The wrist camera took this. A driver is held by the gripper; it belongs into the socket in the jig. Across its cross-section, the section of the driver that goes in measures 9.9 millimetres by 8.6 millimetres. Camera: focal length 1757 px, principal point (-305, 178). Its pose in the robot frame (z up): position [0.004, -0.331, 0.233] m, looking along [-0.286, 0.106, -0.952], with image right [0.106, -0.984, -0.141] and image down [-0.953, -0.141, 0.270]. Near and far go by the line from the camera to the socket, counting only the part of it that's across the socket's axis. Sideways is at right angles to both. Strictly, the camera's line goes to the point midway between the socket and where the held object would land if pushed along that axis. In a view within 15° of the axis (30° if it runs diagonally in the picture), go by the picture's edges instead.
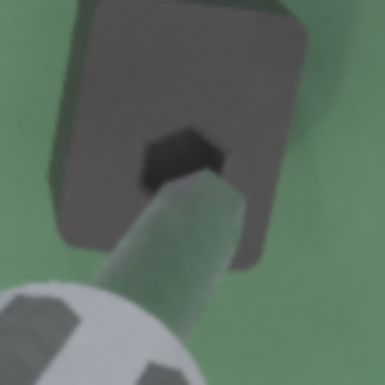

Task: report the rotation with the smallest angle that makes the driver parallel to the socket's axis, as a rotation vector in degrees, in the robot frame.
[17, 1, 0]
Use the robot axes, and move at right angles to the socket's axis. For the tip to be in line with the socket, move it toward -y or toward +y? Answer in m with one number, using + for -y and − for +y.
0.0014
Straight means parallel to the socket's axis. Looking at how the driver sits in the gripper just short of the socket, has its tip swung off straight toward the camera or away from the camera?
Its tip has swung 8° away from the camera.
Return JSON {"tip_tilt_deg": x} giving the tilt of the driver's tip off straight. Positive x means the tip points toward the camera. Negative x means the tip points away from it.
{"tip_tilt_deg": -8}
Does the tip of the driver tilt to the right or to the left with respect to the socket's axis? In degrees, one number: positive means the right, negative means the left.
14
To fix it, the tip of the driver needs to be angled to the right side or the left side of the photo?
It needs to be angled to the left side.
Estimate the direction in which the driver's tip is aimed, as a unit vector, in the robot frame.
[0.02, -0.28, -0.96]
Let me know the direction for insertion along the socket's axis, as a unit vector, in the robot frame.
[0.00, 0.00, -1.00]
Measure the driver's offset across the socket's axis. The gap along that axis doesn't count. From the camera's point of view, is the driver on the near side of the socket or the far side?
The near side.
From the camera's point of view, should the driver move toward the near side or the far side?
Toward the far side.
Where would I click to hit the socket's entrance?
(185, 171)
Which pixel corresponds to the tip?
(202, 211)
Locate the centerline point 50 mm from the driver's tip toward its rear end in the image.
(102, 366)
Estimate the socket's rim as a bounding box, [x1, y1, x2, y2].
[144, 132, 225, 210]
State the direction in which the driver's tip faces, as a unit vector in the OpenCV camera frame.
[0.42, -0.24, 0.88]
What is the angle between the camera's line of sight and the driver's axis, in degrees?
17°
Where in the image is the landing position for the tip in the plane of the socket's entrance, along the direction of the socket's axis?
(176, 155)
